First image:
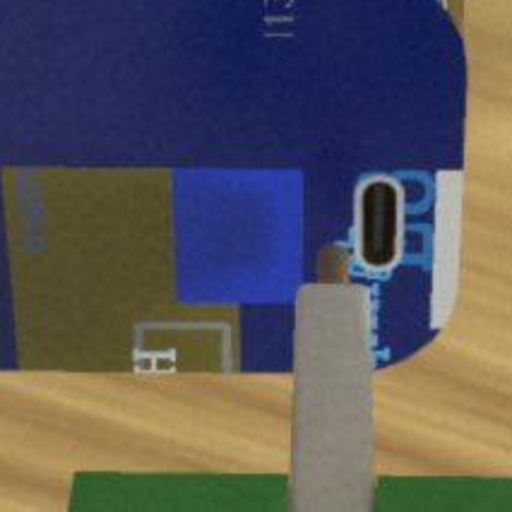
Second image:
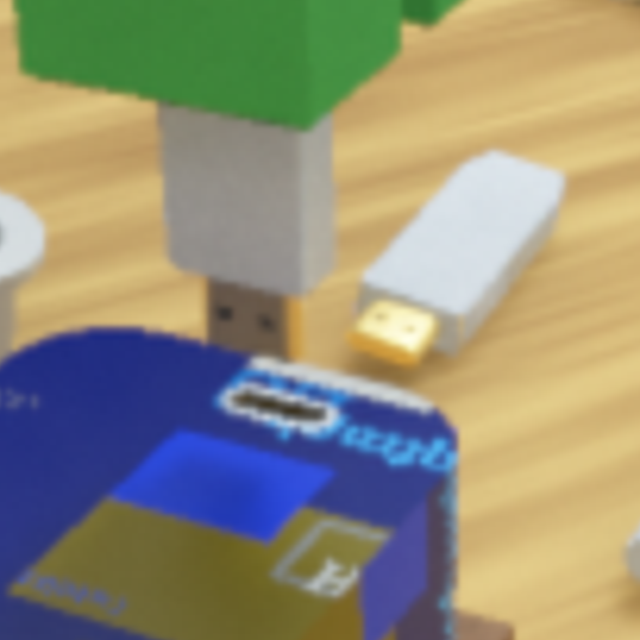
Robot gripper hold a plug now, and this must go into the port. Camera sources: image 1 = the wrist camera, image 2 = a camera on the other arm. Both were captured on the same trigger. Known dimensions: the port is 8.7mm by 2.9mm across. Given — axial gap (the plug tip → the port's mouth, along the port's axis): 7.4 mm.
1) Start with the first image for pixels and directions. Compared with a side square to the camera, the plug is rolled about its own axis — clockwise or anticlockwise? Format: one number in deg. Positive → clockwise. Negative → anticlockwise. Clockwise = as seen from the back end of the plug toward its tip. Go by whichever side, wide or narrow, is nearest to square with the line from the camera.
0

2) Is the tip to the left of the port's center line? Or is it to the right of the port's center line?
left
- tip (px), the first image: (333,284)
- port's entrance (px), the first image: (379,224)
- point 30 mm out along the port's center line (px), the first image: (389,499)
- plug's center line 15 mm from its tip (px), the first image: (332,420)
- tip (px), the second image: (255,348)
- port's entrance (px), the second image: (278,407)
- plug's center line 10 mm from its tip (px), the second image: (250,233)
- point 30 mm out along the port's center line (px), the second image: (265,60)
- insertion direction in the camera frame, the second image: [0.07, 0.85, 0.52]
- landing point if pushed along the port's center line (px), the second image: (258,430)
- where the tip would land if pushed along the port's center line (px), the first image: (333,226)

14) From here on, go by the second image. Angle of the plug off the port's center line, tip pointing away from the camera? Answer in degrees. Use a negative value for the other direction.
0
